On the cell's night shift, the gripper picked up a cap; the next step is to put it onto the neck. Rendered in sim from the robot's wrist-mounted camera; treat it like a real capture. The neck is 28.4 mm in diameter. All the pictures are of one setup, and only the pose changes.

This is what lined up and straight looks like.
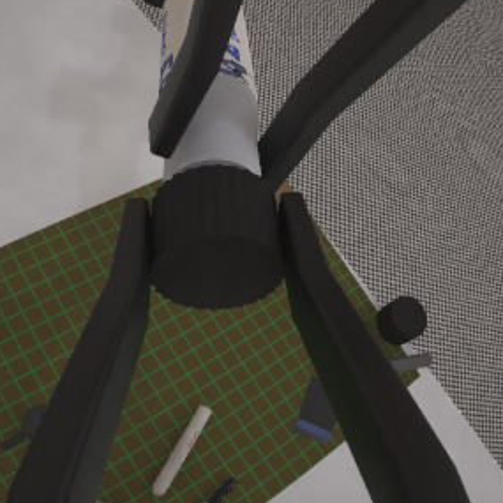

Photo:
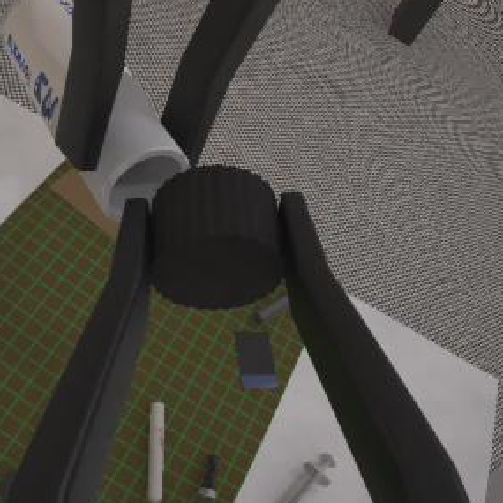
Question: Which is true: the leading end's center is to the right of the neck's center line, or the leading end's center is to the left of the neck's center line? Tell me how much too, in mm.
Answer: 12.0 mm right
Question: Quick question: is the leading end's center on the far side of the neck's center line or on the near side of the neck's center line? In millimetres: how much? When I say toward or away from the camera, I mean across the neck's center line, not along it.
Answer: 6.3 mm to the far side
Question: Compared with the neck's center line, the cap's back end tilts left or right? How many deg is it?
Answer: 26° left
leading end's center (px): (214, 208)
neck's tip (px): (146, 187)

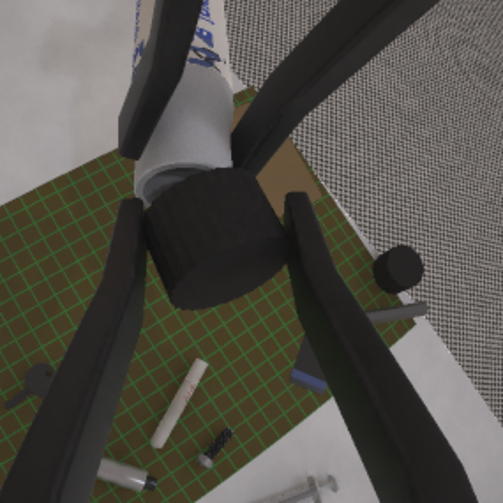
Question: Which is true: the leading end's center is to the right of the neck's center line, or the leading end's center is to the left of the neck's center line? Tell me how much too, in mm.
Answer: 4.3 mm right
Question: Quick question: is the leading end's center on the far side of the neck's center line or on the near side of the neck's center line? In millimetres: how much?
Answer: 0.8 mm to the near side
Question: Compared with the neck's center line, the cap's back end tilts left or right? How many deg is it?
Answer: 21° right
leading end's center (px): (199, 208)
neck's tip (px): (183, 191)

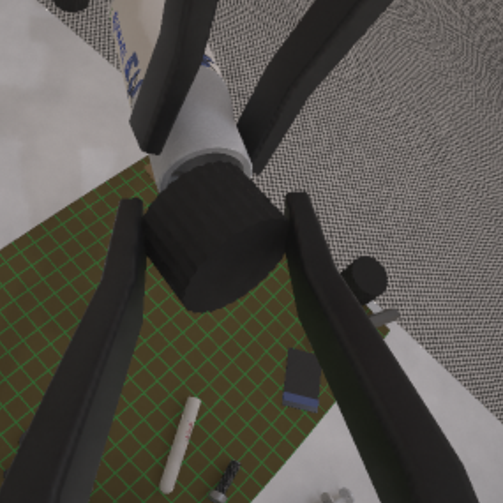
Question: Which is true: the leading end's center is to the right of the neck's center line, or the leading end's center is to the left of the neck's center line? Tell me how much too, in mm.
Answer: 6.1 mm left
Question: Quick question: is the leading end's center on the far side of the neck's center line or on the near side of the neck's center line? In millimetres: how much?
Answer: 1.5 mm to the near side
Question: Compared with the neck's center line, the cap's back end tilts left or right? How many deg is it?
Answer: 19° right
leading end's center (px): (192, 210)
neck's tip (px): (206, 181)

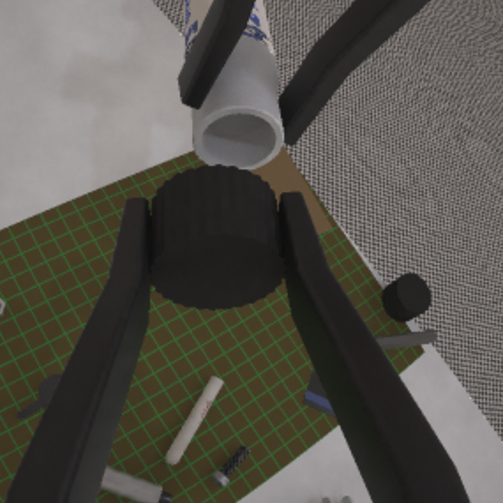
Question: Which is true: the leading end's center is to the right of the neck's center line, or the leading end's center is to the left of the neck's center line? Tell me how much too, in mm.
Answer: 8.8 mm left
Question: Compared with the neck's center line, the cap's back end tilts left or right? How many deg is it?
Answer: 0°
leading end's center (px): (214, 208)
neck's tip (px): (238, 141)

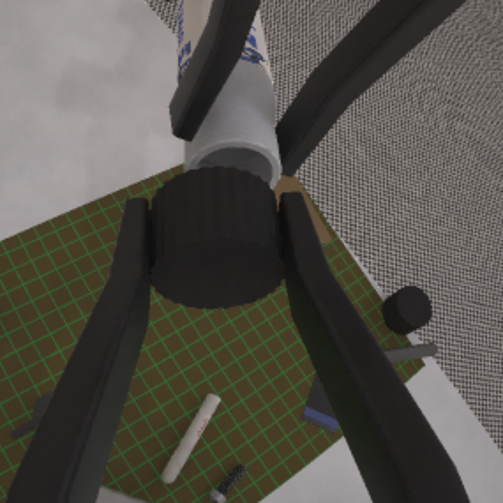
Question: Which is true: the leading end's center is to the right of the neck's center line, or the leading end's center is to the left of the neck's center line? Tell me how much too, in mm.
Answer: 6.2 mm left
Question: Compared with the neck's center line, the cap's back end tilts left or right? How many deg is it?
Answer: 0°
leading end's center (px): (213, 208)
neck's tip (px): (233, 175)

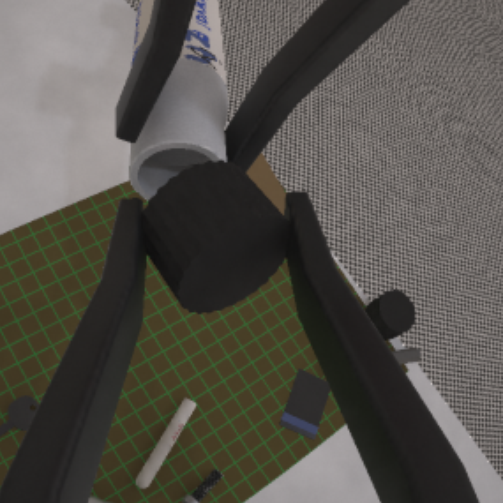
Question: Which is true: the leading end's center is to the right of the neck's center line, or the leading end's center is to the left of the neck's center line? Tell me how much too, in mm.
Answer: 4.5 mm right
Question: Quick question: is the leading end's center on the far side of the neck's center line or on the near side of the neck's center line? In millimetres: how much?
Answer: 2.5 mm to the far side
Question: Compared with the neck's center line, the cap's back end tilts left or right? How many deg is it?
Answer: 28° right
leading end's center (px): (194, 211)
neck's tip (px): (178, 177)

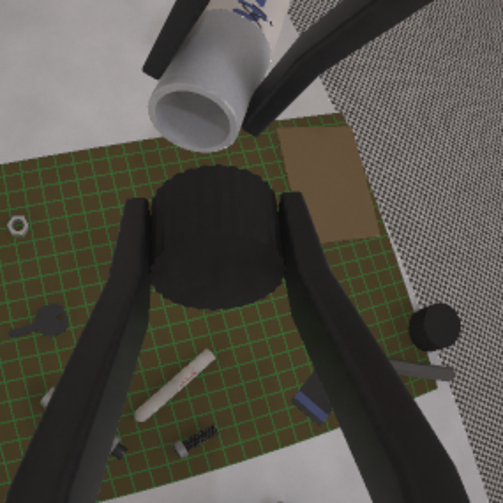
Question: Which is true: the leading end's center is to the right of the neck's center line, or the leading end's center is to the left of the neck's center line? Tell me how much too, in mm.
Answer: 14.8 mm right
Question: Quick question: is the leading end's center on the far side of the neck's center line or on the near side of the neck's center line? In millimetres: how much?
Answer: 4.6 mm to the far side
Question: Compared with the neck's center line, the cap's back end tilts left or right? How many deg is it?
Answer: 17° right
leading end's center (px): (214, 208)
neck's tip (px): (192, 120)
